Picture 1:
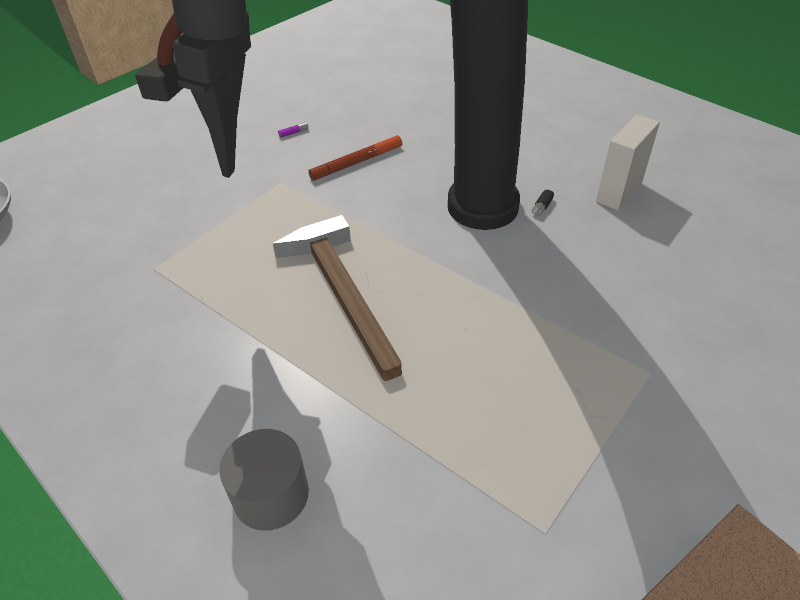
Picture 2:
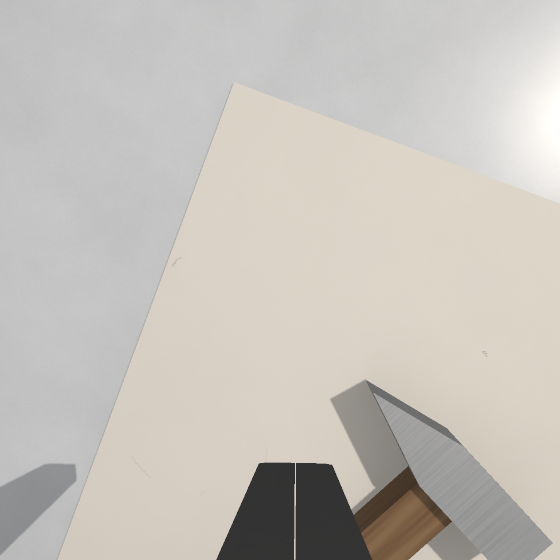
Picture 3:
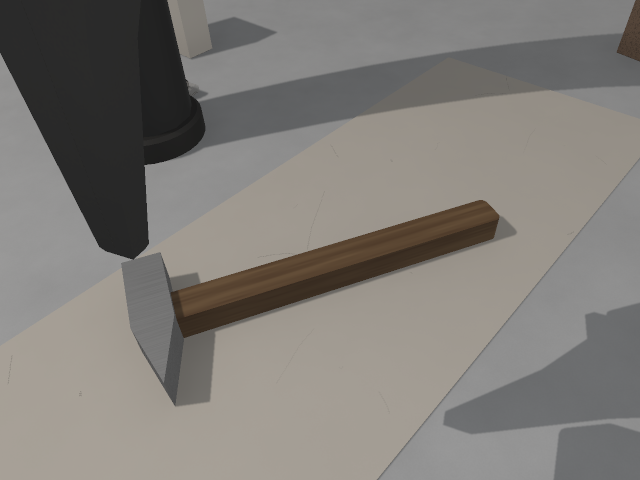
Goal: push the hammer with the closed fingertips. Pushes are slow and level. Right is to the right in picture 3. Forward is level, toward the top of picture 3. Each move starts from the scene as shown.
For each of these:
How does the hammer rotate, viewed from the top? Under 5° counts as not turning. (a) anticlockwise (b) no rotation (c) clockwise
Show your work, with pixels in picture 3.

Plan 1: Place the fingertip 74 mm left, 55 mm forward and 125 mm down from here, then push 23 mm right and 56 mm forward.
Center of mass: (181, 307)
Path: (87, 342) to (152, 265)
Looking along the push, its line passes 33 mm left of the center of mass.
Pushing on the left turns it clockwise.
Answer: c

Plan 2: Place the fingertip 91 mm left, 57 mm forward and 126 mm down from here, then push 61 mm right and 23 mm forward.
Center of mass: (181, 307)
Path: (58, 342) to (176, 306)
Looking along the push, its line passes 1 mm left of the center of mass.
That leaves almost no lever to turn it.
Answer: b

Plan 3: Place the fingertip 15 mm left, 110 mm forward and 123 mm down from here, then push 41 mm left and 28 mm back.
Center of mass: (181, 307)
Path: (209, 263) to (131, 300)
Looking along the push, its line passes 17 mm right of the center of mass.
Pushing on the right turns it counterclockwise.
Answer: a

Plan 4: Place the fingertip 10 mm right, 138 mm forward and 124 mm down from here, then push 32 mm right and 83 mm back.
Center of mass: (181, 307)
Path: (255, 231) to (300, 336)
Looking along the push, its line passes 57 mm left of the center of mass.
Pushing on the left turns it clockwise.
Answer: c

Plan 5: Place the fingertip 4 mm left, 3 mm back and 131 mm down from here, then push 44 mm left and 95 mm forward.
Center of mass: (181, 307)
Path: (200, 451) to (153, 295)
Looking along the push, its line passes 13 mm left of the center of mass.
Pushing on the left turns it clockwise.
Answer: c

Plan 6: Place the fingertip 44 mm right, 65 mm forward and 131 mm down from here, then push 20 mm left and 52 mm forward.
Center of mass: (181, 307)
Path: (304, 329) to (275, 262)
Looking along the push, its line passes 61 mm right of the center of mass.
Pushing on the right turns it counterclockwise.
Answer: a
